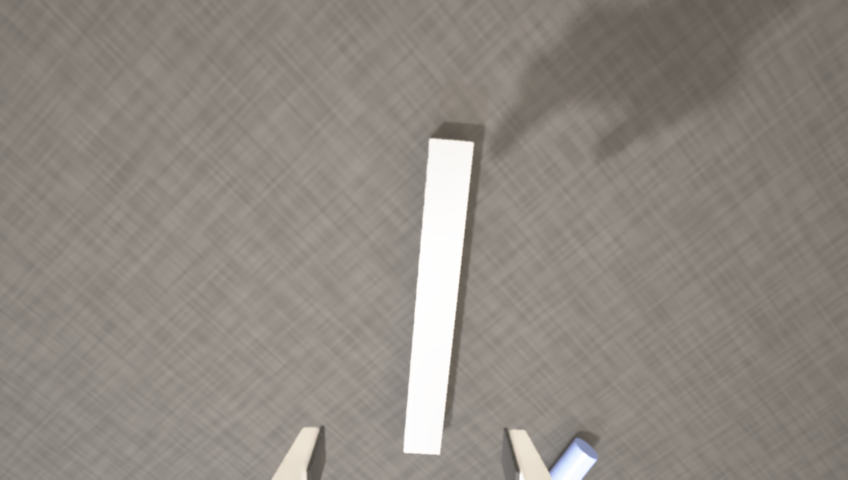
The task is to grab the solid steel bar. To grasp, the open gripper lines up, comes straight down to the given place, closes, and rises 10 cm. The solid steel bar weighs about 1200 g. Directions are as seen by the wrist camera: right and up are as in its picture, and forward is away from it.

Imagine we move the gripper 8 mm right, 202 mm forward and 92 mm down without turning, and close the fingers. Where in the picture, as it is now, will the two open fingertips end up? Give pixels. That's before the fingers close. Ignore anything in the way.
(394, 439) and (464, 440)

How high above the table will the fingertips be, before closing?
13 mm

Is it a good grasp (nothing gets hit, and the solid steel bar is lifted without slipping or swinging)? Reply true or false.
false

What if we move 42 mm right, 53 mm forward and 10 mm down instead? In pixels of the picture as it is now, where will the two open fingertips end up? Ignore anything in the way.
(450, 408) and (577, 410)

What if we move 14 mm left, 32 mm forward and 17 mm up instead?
(308, 359) and (451, 361)

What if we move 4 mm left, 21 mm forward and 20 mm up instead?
(328, 360) and (481, 362)

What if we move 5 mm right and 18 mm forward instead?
(351, 418) and (506, 420)

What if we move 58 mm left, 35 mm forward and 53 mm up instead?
(198, 266) and (339, 268)
